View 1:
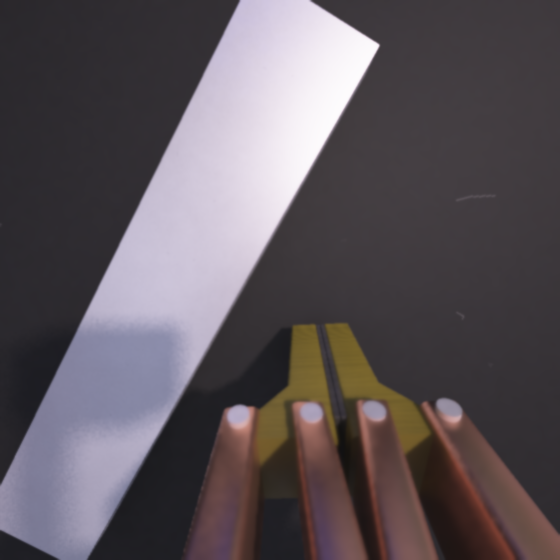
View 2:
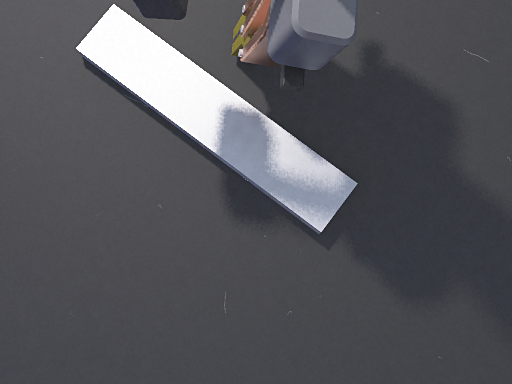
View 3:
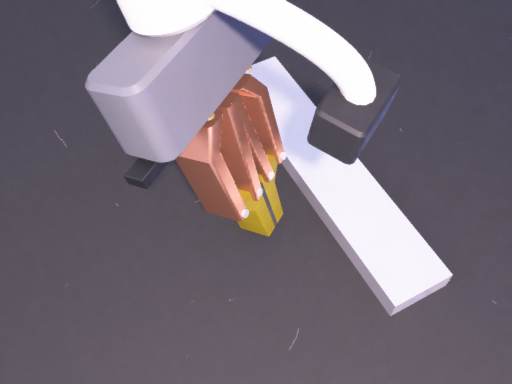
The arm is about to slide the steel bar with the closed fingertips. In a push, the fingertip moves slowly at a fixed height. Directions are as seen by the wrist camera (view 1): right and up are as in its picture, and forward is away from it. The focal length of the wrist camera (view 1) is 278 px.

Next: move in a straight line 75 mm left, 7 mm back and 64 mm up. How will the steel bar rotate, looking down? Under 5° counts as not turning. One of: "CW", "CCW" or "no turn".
CCW

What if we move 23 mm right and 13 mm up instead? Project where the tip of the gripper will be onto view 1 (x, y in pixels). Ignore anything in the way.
(386, 312)

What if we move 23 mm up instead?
(319, 283)

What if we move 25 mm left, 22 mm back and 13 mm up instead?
(238, 322)
